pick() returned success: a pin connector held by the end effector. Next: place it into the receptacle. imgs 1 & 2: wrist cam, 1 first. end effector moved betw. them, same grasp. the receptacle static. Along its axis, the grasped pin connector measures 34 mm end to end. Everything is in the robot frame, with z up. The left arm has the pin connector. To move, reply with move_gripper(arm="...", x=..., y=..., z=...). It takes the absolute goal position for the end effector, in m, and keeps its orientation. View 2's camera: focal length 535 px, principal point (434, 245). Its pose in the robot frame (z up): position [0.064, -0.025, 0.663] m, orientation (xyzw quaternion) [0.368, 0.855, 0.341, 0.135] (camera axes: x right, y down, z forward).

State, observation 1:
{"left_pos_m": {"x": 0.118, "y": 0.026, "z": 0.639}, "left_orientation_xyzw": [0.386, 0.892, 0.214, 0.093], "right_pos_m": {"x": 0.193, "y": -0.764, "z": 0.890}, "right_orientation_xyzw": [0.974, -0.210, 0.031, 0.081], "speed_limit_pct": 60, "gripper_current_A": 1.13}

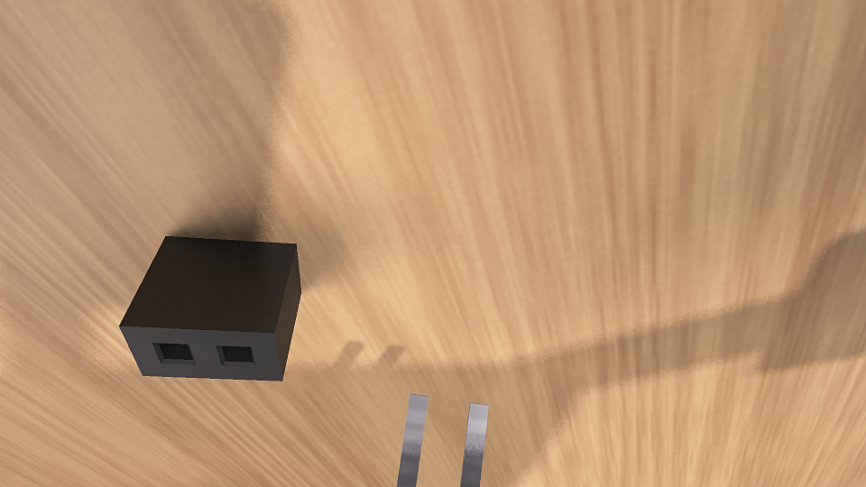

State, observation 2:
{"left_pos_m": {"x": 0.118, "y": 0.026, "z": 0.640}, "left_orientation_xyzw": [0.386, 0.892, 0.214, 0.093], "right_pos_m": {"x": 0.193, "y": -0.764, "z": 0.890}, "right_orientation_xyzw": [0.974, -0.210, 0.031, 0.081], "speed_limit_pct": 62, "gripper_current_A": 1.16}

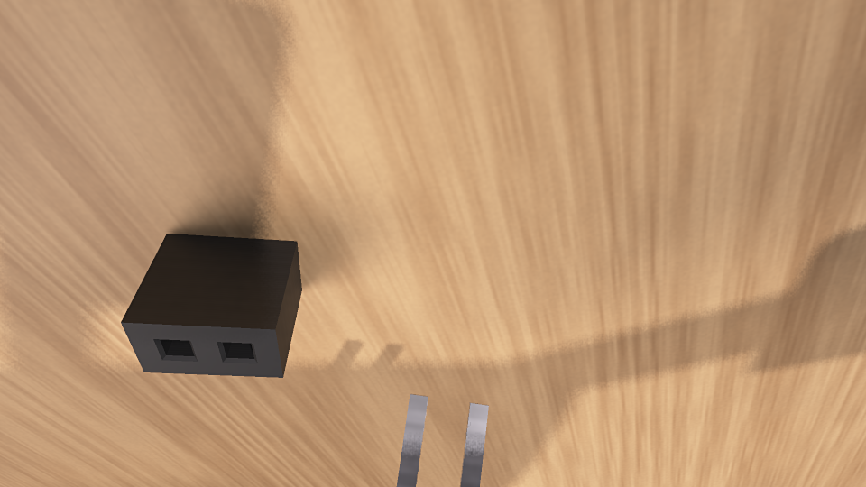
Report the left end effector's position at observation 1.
{"x": 0.118, "y": 0.026, "z": 0.639}
